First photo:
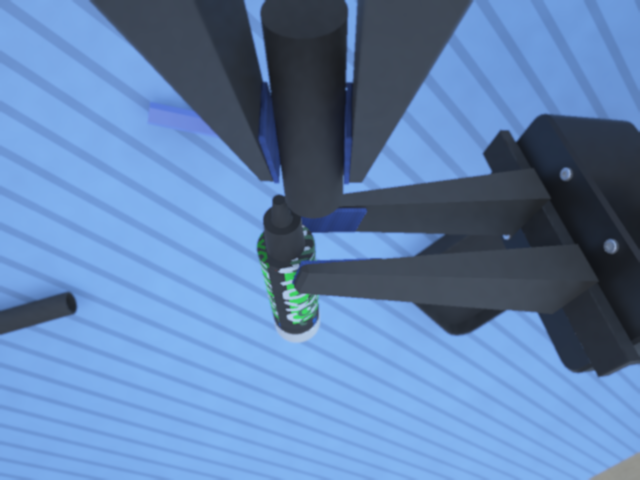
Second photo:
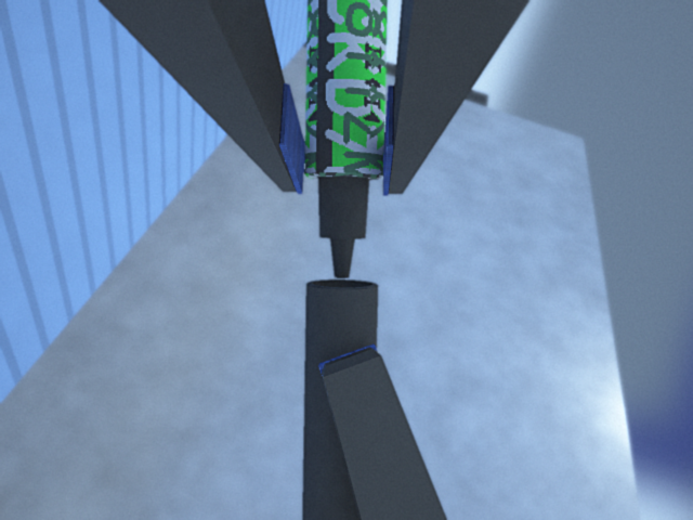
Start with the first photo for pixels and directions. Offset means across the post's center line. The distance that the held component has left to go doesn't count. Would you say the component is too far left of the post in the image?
No
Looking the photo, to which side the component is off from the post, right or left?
Right
